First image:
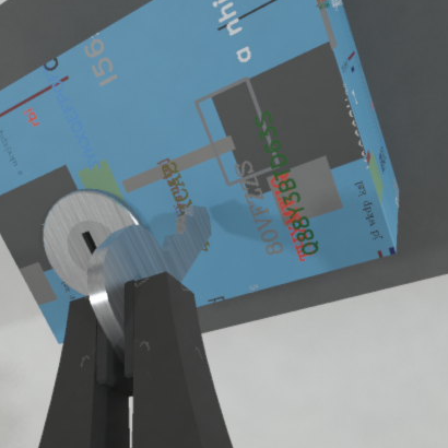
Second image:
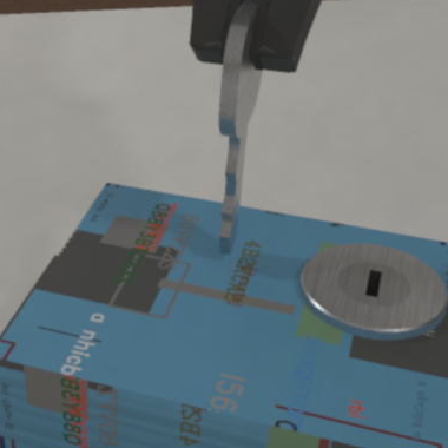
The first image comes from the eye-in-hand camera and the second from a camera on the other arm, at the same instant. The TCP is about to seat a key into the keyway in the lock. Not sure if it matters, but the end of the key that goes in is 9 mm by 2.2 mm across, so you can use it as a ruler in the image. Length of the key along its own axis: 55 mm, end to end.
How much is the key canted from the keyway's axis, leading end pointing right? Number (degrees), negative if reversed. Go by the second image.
0
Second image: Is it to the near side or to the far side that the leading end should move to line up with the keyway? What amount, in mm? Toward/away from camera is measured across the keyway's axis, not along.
Near side, 4.0 mm
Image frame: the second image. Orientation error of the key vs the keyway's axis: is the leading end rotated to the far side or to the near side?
Near side
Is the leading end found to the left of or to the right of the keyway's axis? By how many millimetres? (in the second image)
Left, 31.8 mm
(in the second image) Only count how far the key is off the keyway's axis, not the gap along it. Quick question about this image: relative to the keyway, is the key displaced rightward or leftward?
It's displaced leftward.
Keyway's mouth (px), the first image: (92, 248)
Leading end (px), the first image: (203, 213)
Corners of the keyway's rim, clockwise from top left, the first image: (81, 233), (88, 230), (104, 262), (96, 265)
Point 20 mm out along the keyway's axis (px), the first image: (56, 278)
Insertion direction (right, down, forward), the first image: [0.37, -0.46, 0.80]
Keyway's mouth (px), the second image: (373, 283)
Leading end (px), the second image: (226, 251)
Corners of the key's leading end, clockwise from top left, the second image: (222, 247), (232, 249), (229, 255), (220, 253)
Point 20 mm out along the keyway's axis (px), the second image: (390, 204)
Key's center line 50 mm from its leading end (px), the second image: (247, 32)
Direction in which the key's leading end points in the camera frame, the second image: [0.00, 0.84, 0.54]
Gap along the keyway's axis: 0.2 mm
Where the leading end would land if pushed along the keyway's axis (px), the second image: (226, 251)
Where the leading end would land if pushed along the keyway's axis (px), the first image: (203, 213)
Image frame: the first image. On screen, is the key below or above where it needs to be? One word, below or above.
above
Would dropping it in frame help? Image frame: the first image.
Yes
